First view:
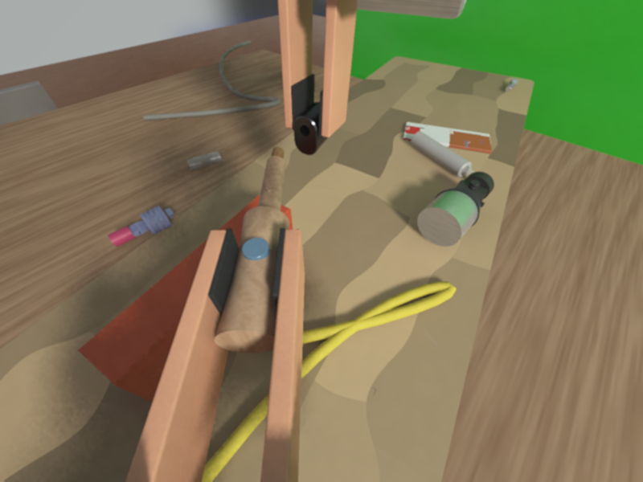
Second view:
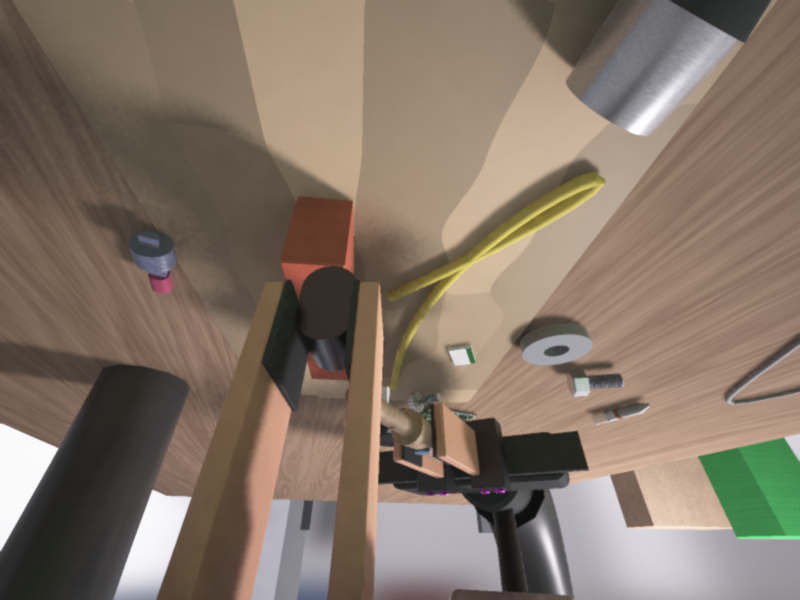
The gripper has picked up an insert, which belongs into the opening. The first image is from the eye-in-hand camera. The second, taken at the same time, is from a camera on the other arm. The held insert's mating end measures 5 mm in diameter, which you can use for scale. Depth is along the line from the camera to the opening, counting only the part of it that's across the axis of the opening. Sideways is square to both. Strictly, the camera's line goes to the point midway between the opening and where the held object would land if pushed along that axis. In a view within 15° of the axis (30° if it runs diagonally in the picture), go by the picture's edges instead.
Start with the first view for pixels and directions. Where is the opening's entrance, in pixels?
(304, 130)
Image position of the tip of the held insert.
(278, 151)
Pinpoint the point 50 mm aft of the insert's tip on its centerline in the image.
(263, 242)
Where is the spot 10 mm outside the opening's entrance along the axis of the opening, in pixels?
(295, 140)
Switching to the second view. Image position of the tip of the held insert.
(351, 393)
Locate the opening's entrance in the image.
(337, 347)
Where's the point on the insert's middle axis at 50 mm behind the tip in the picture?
(414, 431)
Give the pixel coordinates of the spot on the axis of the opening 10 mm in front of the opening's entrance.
(343, 363)
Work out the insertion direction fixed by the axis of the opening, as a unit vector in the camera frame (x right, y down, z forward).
[0.00, -0.57, -0.82]
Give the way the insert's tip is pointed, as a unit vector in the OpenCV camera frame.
[-0.44, -0.52, -0.73]
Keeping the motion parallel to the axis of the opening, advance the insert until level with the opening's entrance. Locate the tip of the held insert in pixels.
(339, 358)
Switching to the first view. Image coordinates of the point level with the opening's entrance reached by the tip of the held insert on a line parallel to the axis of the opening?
(306, 124)
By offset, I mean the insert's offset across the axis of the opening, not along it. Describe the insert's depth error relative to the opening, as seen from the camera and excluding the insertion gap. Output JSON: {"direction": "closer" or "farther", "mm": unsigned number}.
{"direction": "closer", "mm": 3}
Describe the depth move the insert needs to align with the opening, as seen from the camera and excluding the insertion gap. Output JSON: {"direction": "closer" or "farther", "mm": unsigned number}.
{"direction": "farther", "mm": 3}
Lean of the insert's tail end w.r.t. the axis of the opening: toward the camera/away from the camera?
toward
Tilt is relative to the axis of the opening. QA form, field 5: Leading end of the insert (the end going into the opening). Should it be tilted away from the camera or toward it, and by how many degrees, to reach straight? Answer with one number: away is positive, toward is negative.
-19°
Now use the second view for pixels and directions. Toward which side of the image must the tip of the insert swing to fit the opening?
Right
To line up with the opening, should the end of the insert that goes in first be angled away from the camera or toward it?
toward
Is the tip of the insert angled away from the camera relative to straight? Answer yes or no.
yes
